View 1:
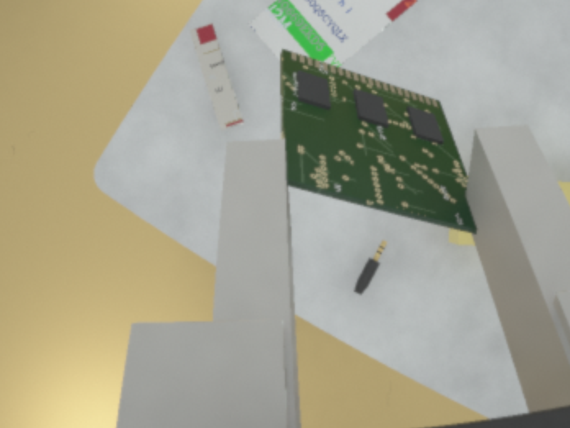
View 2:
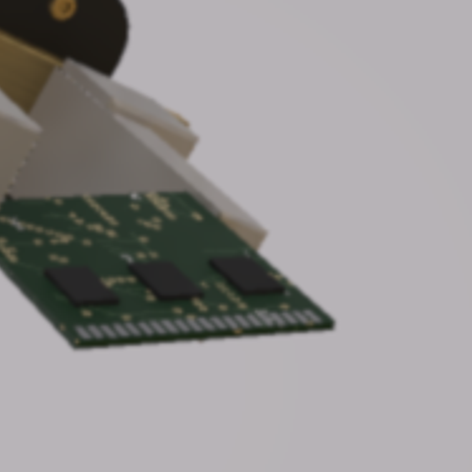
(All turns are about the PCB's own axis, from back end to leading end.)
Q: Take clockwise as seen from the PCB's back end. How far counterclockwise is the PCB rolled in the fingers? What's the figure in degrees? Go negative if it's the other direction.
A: -24
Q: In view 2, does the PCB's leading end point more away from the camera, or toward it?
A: Toward
